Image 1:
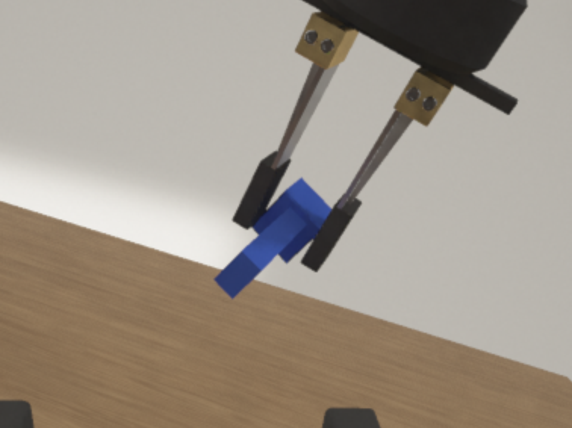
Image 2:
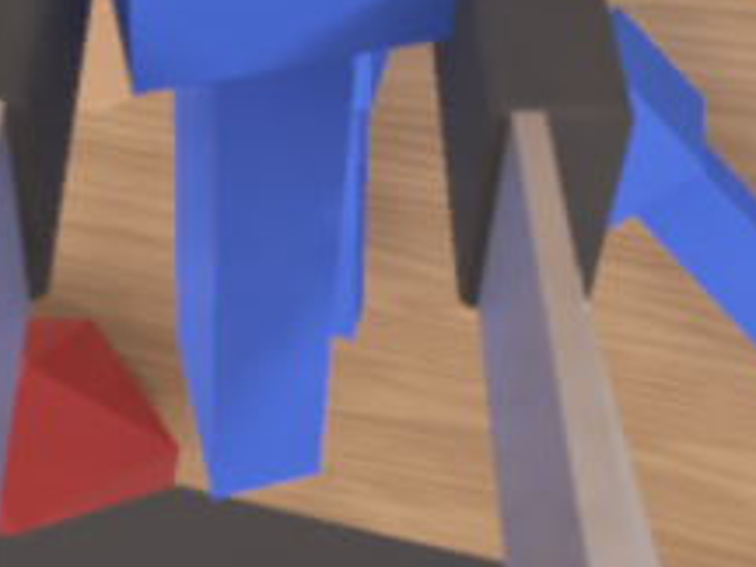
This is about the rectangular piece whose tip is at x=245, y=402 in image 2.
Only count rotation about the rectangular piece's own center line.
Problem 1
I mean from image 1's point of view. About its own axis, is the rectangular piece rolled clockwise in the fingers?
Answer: yes
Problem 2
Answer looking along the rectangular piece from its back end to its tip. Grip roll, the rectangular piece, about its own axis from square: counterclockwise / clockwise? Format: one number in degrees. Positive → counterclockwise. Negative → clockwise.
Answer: 15
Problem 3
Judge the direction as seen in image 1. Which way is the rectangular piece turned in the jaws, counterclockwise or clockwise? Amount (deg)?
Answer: 15° clockwise
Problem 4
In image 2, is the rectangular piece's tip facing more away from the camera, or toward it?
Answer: away
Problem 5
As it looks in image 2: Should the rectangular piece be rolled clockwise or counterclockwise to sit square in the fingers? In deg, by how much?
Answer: 15° clockwise
